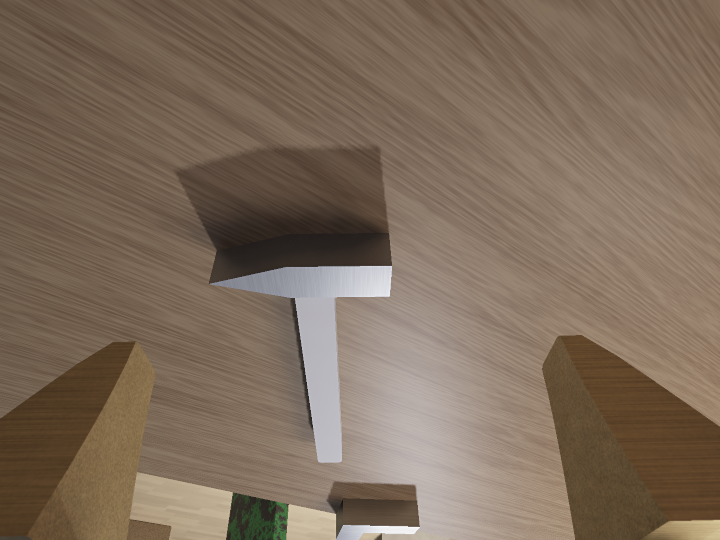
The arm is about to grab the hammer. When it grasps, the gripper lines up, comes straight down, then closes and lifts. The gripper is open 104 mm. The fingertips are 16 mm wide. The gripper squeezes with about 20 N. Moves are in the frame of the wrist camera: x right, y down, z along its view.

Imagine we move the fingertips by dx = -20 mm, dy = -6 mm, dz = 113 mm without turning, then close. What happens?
It's held firmly, and lifts cleanly.

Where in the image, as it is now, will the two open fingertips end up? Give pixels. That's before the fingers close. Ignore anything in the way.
(206, 304) and (420, 301)

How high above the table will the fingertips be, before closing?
10 mm

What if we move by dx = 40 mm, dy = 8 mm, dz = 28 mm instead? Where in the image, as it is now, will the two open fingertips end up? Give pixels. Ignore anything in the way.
(314, 366) and (643, 361)

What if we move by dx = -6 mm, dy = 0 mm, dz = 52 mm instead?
(193, 331) and (479, 327)

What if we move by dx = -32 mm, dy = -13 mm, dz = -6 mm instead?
(5, 306) and (432, 300)

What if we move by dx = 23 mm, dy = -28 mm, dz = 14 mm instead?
(247, 249) and (610, 245)

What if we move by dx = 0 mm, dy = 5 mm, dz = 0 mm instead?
(146, 376) and (549, 369)

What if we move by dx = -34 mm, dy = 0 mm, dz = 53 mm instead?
(116, 331) and (402, 327)

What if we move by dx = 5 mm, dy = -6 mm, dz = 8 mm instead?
(178, 331) and (557, 326)
